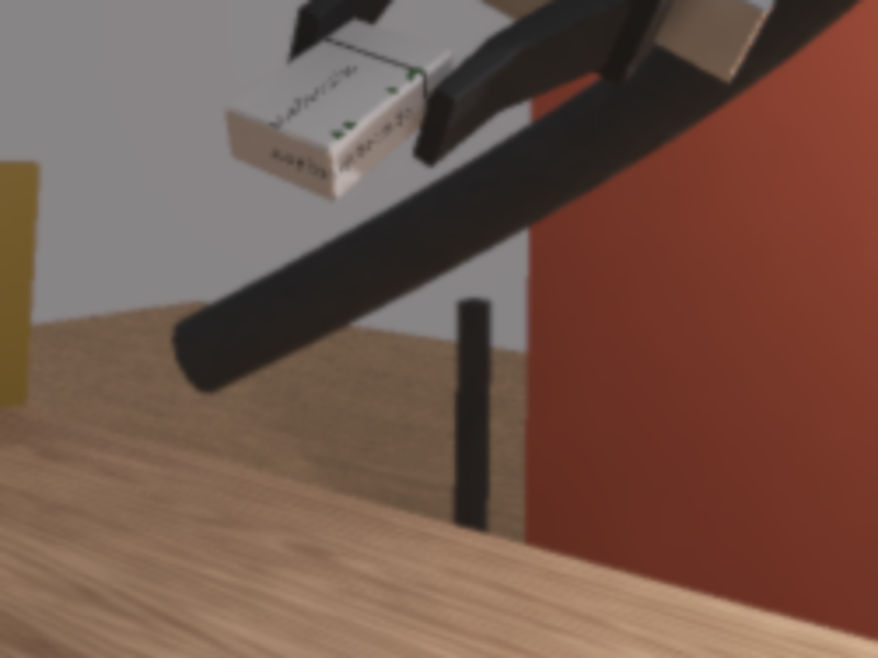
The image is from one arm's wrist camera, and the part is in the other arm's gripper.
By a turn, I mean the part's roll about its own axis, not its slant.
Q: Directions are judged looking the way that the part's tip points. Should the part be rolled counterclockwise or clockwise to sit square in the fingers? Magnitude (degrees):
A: 18 deg counterclockwise
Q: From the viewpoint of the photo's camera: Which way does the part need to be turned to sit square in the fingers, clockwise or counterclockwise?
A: clockwise
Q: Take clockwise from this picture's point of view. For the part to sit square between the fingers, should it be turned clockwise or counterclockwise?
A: clockwise
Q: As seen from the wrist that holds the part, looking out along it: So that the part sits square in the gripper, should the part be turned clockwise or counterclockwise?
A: counterclockwise
